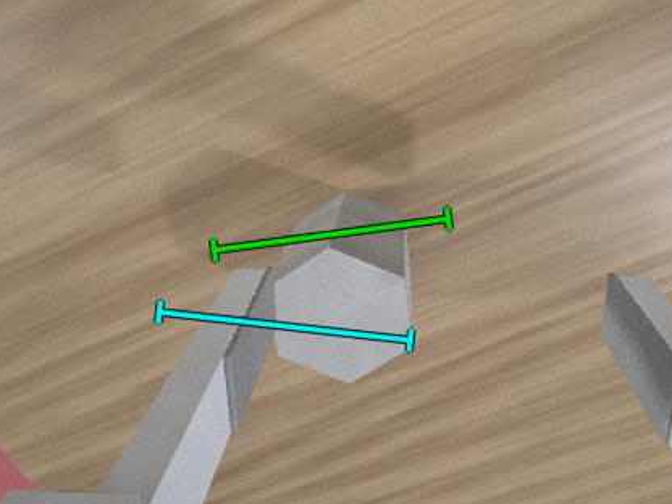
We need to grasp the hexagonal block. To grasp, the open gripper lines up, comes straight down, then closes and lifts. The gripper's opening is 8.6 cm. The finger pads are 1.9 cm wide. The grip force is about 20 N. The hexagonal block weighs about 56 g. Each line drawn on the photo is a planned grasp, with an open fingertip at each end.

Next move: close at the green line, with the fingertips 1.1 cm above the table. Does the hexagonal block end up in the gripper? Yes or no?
Yes
